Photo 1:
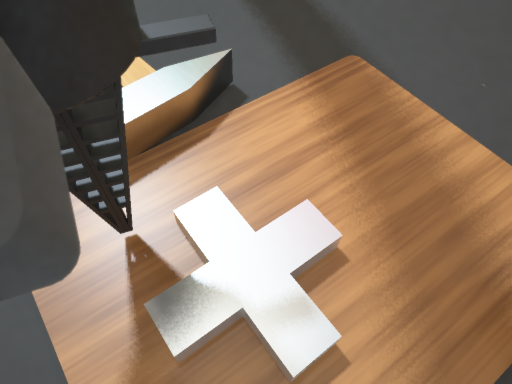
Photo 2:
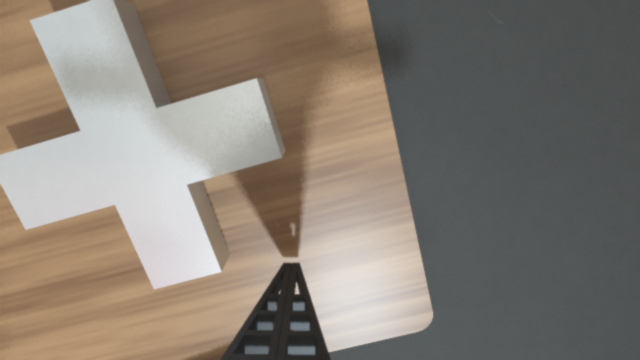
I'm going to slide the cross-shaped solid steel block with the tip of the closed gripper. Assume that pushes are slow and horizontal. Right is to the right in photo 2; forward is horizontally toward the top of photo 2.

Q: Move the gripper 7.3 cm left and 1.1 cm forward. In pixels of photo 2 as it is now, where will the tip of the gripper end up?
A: (115, 243)

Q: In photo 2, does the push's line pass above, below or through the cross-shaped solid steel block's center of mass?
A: Below it

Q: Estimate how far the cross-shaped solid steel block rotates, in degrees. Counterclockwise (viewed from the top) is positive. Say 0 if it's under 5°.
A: -40

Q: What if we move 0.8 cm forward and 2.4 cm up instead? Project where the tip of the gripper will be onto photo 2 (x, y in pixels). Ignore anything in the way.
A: (286, 281)
